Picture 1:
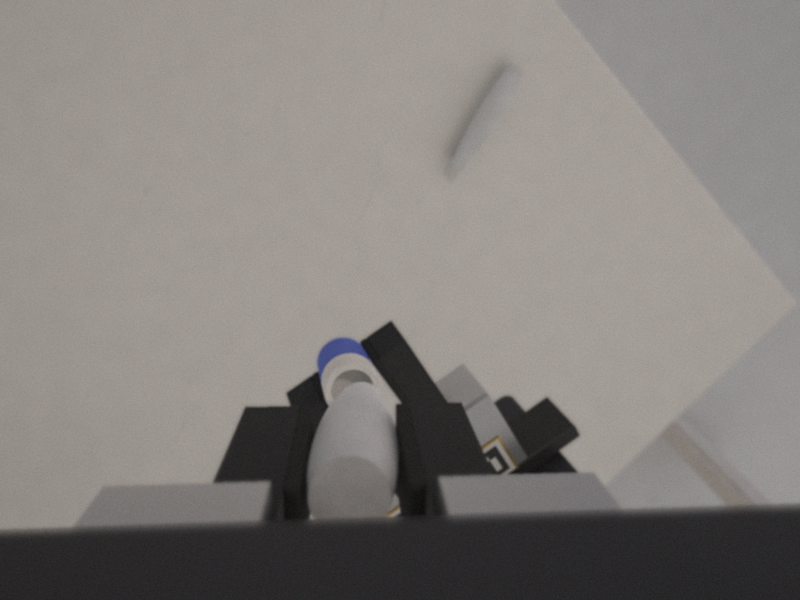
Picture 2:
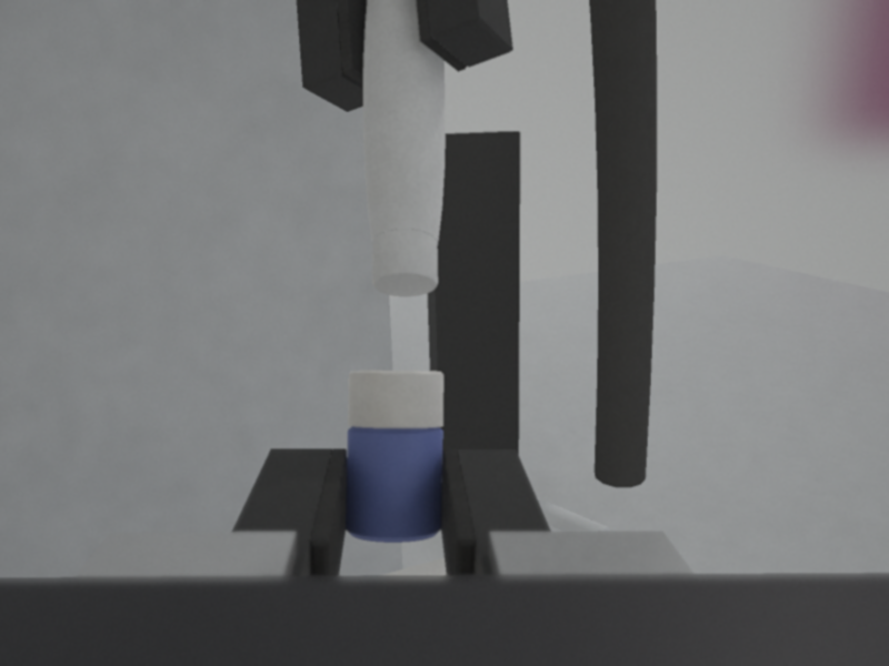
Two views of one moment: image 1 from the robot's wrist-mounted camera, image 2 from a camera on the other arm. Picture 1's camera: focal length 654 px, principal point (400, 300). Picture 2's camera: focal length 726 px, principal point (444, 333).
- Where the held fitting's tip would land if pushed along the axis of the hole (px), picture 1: (353, 383)
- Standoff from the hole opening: 13.2 mm
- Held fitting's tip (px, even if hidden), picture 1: (361, 403)
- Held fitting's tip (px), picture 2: (405, 285)
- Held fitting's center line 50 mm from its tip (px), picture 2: (404, 22)
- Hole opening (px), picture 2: (396, 371)

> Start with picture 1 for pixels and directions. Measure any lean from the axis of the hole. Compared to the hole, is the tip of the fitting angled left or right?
Right.

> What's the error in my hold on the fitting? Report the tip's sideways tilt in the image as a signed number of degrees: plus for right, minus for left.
5°
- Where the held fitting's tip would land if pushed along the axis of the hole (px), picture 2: (403, 371)
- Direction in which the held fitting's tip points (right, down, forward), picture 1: [-0.04, -0.01, 1.00]
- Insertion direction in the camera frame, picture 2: [-0.01, 1.00, -0.07]

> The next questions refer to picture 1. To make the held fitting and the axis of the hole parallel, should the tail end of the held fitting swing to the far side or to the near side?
Far side

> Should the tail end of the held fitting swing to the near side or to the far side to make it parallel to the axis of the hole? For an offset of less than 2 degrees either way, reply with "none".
Far side

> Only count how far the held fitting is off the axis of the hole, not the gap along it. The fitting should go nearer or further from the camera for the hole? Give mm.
Further, 1.4 mm.

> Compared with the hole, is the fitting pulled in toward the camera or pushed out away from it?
Pulled in
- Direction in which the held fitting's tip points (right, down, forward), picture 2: [0.02, 0.95, -0.32]
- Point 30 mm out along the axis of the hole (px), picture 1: (371, 441)
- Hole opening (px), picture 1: (352, 390)

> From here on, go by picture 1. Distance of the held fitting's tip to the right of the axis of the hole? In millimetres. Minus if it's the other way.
0.8

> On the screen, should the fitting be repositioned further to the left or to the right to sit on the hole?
It should be repositioned further to the left.
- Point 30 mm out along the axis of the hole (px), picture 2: (399, 175)

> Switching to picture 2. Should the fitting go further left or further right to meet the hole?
left

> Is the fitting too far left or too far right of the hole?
right
